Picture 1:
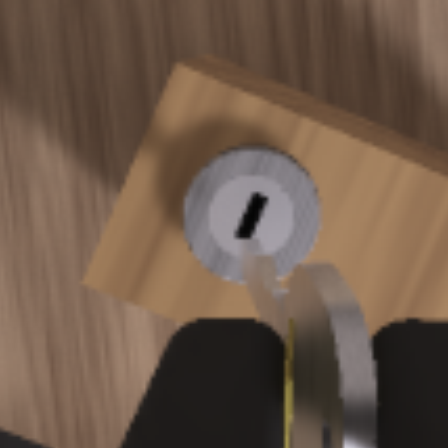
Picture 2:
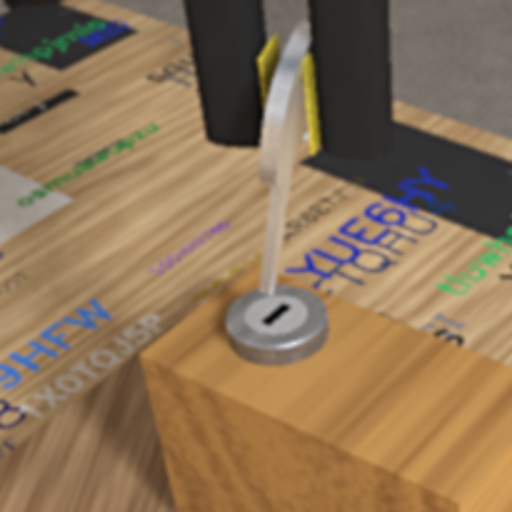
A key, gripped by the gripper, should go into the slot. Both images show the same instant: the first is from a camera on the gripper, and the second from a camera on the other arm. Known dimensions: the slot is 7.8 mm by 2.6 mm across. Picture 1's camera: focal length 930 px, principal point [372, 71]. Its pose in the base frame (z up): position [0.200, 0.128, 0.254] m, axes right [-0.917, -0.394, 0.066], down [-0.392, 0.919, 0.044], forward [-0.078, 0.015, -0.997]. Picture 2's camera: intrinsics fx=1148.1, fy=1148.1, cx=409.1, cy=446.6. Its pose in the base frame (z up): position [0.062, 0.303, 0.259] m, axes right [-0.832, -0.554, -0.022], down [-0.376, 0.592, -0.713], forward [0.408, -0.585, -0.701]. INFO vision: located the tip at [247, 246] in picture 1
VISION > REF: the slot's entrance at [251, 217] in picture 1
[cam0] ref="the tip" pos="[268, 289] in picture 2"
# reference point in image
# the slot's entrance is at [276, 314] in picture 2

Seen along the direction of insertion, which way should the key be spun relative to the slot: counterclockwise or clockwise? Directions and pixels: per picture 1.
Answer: It should be spun clockwise.
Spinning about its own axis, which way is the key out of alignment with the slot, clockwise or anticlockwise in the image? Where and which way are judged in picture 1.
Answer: It's out anticlockwise.
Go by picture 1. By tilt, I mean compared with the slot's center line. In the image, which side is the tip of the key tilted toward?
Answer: Left
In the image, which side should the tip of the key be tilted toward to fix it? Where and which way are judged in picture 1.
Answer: Right
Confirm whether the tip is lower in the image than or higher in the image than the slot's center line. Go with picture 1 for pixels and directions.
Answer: lower
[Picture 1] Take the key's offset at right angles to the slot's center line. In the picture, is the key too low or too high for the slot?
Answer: It's too low in the picture.
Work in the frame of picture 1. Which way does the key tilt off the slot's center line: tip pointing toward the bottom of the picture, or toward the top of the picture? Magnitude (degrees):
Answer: up, 7°
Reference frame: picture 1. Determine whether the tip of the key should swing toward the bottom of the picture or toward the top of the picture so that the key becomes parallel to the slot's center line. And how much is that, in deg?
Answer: down, 7°
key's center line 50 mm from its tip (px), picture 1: [332, 418]
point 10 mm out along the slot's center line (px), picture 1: [247, 230]
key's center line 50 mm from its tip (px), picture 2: [293, 89]
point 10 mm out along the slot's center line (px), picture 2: [271, 276]
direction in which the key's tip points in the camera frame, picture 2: [-0.18, 0.58, 0.79]
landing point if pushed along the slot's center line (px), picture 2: [272, 322]
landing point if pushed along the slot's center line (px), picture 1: [250, 233]
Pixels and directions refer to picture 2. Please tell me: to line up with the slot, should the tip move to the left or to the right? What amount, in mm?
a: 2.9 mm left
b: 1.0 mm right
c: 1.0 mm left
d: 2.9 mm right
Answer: b
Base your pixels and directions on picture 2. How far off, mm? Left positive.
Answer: 1.0 mm
